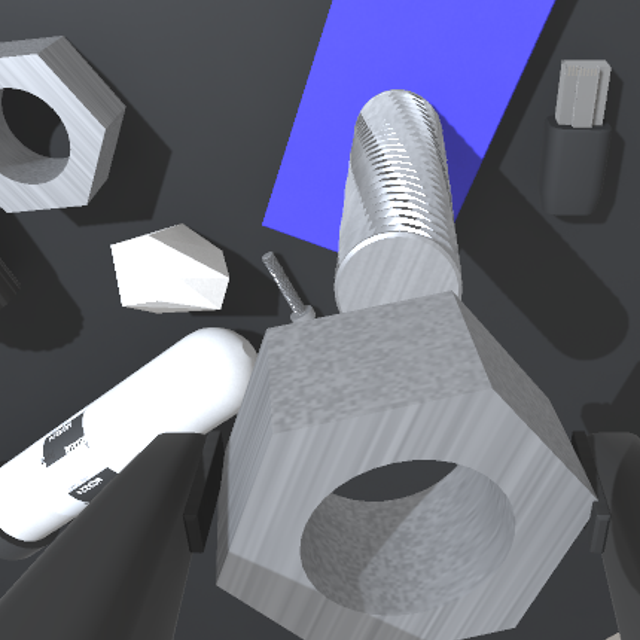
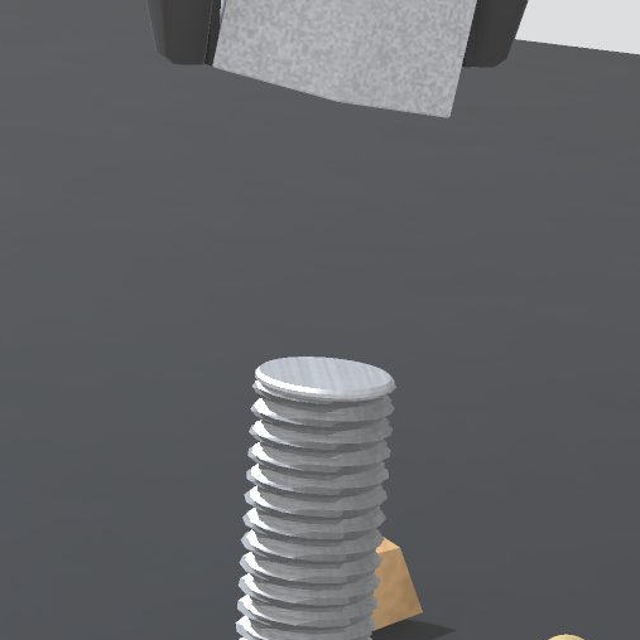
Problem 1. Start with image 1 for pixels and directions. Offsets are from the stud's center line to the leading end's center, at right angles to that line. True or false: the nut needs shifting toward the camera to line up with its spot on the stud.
False
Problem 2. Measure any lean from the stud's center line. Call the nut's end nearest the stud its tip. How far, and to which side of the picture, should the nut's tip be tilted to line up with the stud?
9° to the right
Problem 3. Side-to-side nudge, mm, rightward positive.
1.9 mm
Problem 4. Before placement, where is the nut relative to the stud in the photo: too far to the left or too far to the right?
It's too far to the left.
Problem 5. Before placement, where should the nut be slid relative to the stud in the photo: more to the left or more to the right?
It should be slid more to the right.
